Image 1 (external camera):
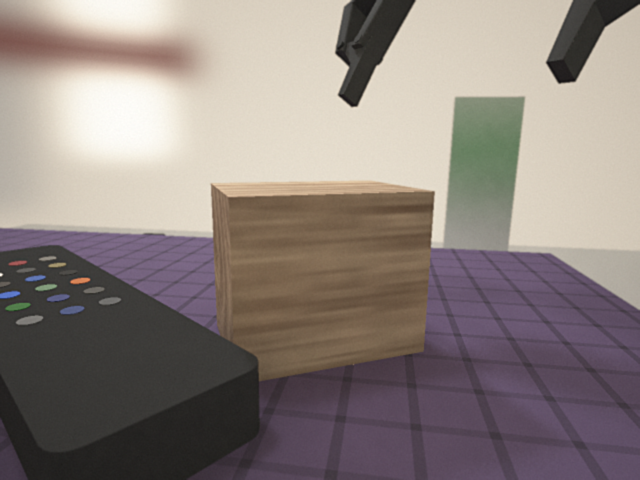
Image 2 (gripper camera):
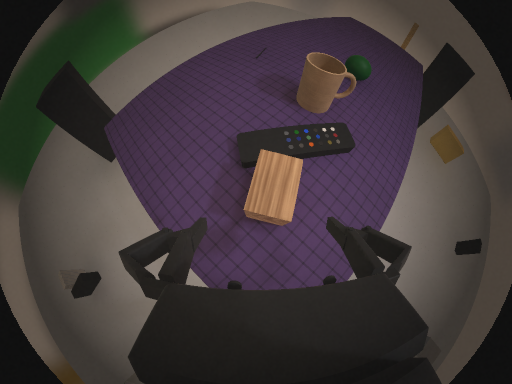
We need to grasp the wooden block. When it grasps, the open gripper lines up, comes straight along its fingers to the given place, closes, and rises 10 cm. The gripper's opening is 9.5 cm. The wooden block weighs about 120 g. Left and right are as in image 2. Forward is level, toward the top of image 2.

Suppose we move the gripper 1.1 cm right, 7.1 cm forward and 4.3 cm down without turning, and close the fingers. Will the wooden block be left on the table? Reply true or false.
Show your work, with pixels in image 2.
Open fingertips: (231, 162) and (314, 164)
Their height above the table: 5.4 cm
Way in: clear.
The fingers overlap it by 1.0 cm from their tips.
Width at the pads: 5.1 cm
Once gripped, the pads press on it about 5° from head-on.
Weight: about 120 g
Center of mass: (272, 190)
The pads can hold that.
Answer: false

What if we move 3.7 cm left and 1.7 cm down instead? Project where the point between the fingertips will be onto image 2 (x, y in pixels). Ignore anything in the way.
(223, 225)

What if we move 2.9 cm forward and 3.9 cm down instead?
(265, 199)

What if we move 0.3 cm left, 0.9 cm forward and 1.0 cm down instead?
(263, 214)

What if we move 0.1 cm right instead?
(269, 224)

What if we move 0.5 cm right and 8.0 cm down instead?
(267, 229)

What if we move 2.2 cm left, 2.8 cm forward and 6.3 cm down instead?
(244, 204)

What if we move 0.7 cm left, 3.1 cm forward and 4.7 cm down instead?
(258, 199)

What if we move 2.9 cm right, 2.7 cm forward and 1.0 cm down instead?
(299, 193)
